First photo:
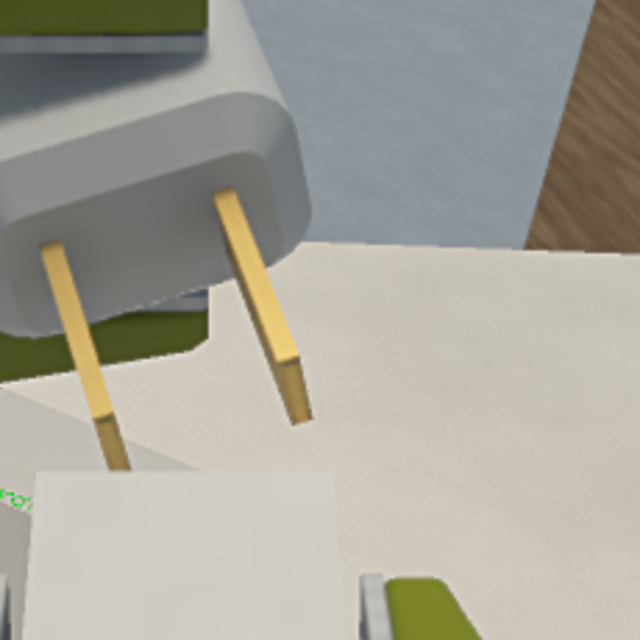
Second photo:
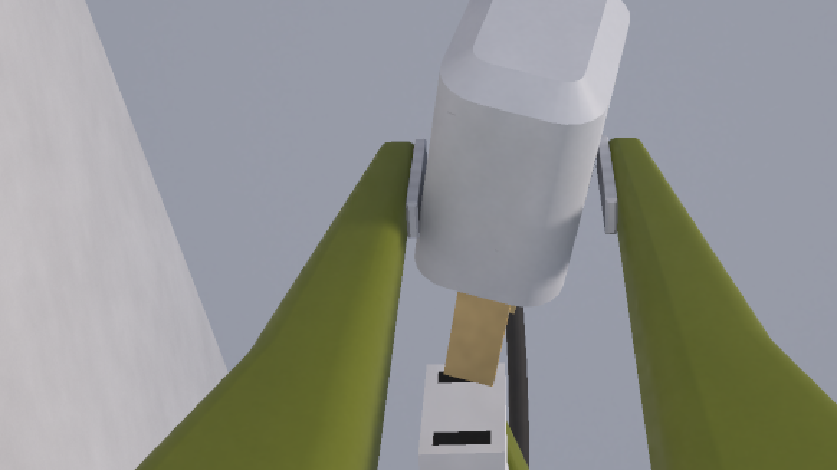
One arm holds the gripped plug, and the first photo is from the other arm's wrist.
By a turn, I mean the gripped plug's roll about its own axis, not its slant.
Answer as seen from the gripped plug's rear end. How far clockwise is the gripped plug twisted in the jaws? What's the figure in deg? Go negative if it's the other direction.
13
